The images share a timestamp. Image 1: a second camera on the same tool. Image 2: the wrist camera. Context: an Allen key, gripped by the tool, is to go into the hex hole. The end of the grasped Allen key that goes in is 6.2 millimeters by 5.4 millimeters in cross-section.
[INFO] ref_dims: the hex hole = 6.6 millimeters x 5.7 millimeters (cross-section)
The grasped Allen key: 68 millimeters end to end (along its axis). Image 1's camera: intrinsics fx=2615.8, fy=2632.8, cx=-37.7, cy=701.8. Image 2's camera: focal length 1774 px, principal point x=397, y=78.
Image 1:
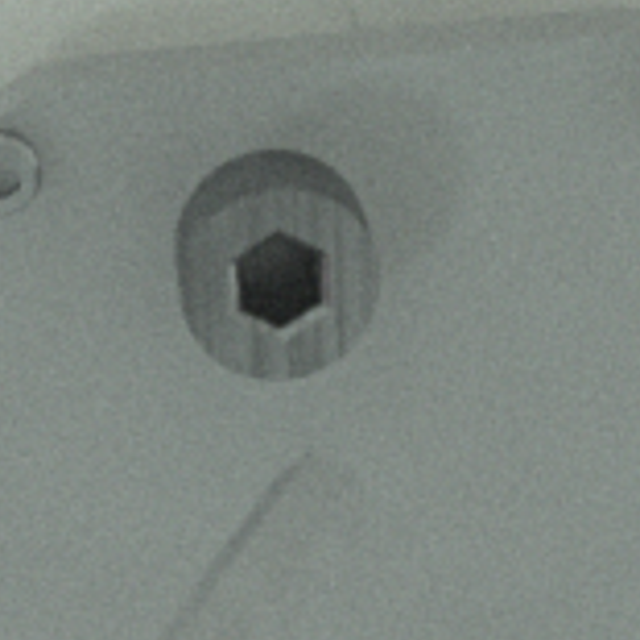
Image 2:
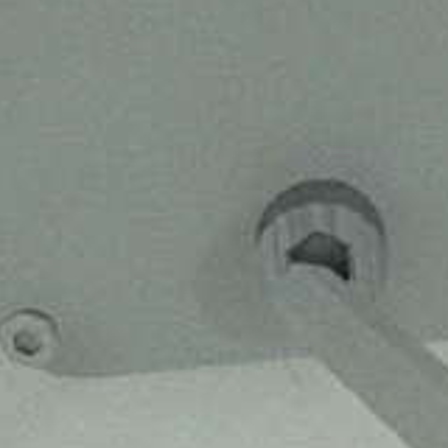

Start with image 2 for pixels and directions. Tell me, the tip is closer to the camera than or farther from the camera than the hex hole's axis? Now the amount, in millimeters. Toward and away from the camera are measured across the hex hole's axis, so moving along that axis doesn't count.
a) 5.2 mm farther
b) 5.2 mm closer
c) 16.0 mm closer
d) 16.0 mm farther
b
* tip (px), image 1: x=322, y=496
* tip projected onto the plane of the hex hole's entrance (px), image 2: x=306, y=216
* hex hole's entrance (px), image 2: x=320, y=268
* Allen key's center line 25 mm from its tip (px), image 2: x=417, y=395
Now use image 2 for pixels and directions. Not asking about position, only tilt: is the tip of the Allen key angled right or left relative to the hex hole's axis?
left
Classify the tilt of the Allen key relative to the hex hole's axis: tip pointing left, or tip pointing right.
left
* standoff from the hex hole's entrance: 21.6 mm
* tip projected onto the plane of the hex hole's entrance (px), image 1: x=295, y=361
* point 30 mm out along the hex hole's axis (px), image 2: x=316, y=389
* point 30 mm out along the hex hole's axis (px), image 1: x=318, y=473
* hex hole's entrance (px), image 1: x=279, y=286
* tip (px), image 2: x=301, y=293
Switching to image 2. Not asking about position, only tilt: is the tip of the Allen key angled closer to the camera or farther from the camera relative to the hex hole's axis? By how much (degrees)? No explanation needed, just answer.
farther, 2°
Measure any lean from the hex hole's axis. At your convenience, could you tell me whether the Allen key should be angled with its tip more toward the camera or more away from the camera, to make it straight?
Toward
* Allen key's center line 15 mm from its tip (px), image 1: x=248, y=605
